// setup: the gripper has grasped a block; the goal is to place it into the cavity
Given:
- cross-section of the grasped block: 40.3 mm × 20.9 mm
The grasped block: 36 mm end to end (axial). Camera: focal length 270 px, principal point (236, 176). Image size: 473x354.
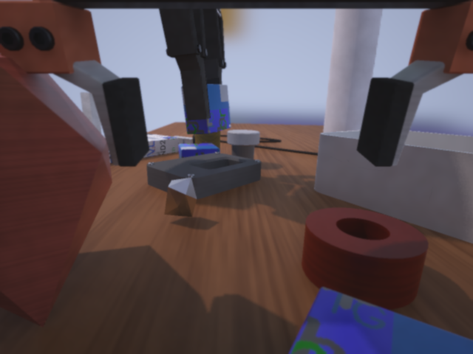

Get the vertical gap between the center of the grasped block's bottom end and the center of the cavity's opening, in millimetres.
28.3

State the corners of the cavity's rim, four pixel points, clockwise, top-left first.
(188, 163), (226, 156), (247, 161), (209, 169)

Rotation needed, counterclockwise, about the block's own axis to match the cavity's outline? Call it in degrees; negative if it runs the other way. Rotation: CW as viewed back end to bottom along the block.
-18

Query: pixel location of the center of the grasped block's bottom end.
(210, 130)

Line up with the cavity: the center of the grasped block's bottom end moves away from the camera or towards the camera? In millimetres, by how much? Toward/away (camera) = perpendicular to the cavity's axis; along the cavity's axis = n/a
Can't tell exactly from this view: somewhere between 4.0 mm away and 22.0 mm away. A closer look or another angle would help.

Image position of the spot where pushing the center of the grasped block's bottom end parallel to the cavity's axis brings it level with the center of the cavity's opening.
(210, 163)

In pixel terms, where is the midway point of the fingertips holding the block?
(208, 116)

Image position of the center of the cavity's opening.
(218, 162)

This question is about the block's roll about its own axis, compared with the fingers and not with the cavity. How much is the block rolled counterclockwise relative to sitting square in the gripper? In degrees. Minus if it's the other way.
-16

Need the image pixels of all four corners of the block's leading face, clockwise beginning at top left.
(186, 134), (211, 128), (231, 127), (208, 133)

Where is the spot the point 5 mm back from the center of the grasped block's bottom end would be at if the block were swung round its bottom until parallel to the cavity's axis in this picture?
(210, 124)

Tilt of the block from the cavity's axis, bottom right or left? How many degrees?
6° right

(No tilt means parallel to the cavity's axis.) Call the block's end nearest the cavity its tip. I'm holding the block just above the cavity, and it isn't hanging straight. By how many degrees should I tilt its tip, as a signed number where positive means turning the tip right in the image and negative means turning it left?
-6°

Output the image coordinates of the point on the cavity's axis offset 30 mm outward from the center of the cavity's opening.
(218, 128)

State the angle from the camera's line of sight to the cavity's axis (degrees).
78
